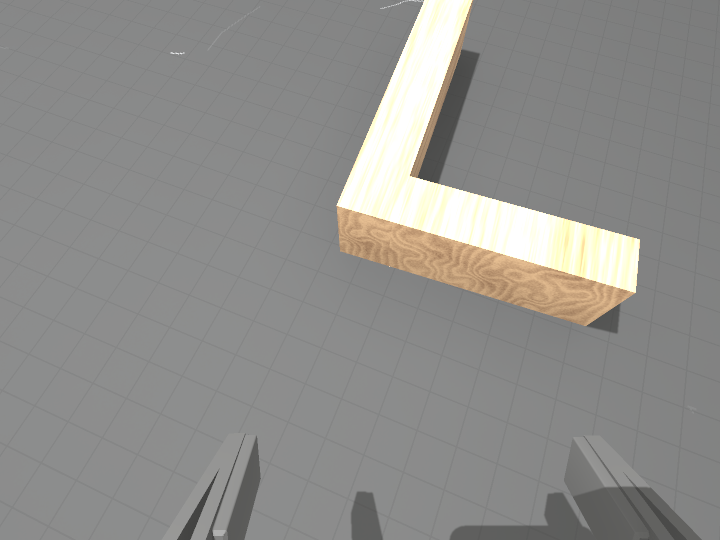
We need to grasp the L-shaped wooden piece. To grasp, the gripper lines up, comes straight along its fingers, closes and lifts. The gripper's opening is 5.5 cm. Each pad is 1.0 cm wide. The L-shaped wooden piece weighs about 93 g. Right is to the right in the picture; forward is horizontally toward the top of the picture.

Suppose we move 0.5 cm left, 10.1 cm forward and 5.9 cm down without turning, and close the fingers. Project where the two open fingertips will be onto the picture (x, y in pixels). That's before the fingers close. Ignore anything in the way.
(302, 187) and (441, 188)

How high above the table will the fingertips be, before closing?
2.2 cm

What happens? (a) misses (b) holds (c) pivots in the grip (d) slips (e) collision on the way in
e

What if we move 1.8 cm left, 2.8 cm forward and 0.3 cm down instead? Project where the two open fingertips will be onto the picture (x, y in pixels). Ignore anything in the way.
(188, 311) and (449, 313)
